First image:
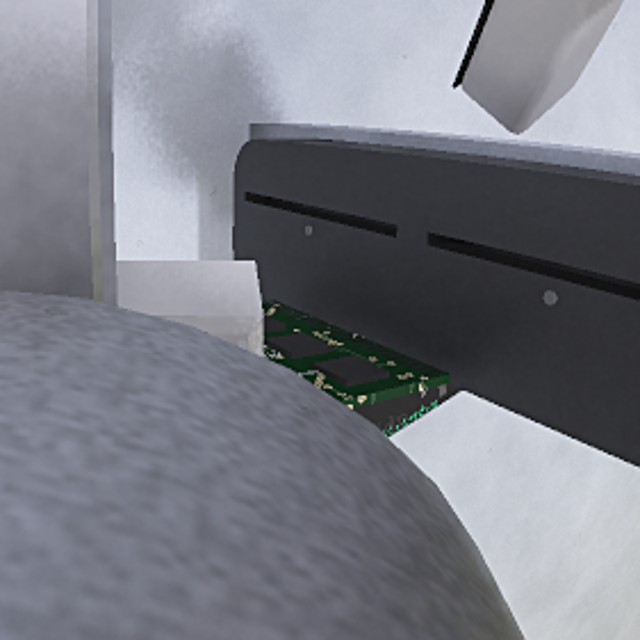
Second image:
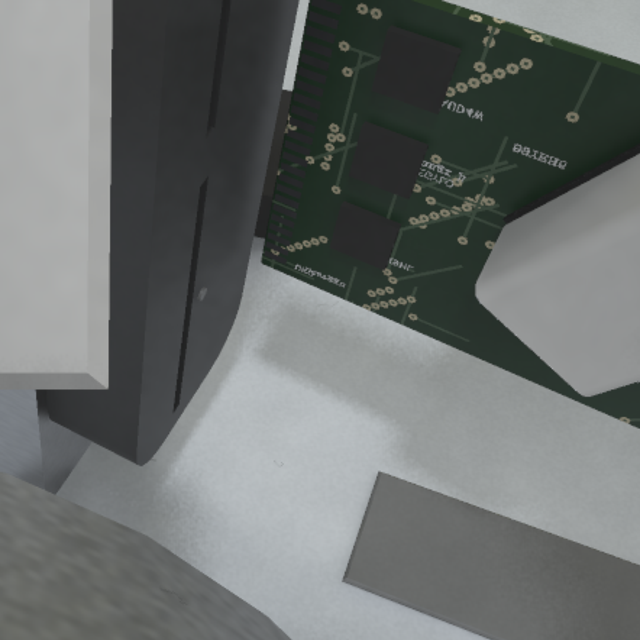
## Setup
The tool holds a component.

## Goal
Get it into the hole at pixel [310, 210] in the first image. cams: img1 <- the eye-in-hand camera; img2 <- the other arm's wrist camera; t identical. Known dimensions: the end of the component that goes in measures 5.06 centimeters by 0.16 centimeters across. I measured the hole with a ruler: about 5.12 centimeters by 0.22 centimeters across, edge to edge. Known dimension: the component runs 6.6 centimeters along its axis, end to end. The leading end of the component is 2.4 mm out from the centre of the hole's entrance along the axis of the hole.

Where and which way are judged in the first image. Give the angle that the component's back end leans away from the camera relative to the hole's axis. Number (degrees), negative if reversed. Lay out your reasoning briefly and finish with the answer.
If it were straight, the component would be seen about 53° from end-on
It's seen about 52° from end-on
Its back end leans 53 - 52 = 1° towards the camera, so its leading end points away from the camera
Final answer: -1

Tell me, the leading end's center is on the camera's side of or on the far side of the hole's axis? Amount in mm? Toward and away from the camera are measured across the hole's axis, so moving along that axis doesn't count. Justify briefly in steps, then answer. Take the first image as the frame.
The first image: leading end at (350, 335), hole at (310, 210)
The second image: leading end at (285, 134), hole at (188, 312)
Let g be the gap along the axis, d the offset away from the first image's camera, and s the offset downward in the first image
s ≈ 24.4 mm
In the first image it looks -5.9 mm out along the axis: 0.82 g + 0.57 d - 0.06 s = -5.9
In the second image it looks 1.7 mm out along the axis: 0.97 g + 0.22 d + 0.08 s = 1.7
Solving: g = 2.2 mm, d = -11.0 mm
Final answer: camera's side, 11.0 mm

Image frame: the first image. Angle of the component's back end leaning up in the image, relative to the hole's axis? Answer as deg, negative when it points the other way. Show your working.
Leading end at (350, 335)
10 mm back along its center line: (306, 343)
If it were straight, that would be at (305, 344)
The difference has a component of 0.9 px up in the image
At about 5.7 px/mm, that's 0.9 / 5.7 = 0.2 mm
Its back end leans asin(0.2 / 10) = 1° that way, so its leading end points down in the image
Final answer: +1

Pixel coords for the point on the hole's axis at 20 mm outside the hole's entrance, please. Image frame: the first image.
(220, 217)

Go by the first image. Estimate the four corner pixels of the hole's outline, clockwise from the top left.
(244, 191), (397, 224), (396, 237), (244, 200)

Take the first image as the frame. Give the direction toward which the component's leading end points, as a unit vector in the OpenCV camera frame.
[0.87, -0.08, 0.49]

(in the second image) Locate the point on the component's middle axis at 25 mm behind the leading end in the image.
(467, 205)

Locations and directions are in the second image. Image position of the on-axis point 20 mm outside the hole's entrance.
(321, 373)

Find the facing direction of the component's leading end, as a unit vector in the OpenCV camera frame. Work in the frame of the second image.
[-0.84, -0.44, 0.33]

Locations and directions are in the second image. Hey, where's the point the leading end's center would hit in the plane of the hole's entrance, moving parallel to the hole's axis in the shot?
(269, 128)

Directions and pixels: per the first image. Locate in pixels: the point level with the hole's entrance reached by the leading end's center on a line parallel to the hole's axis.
(360, 334)
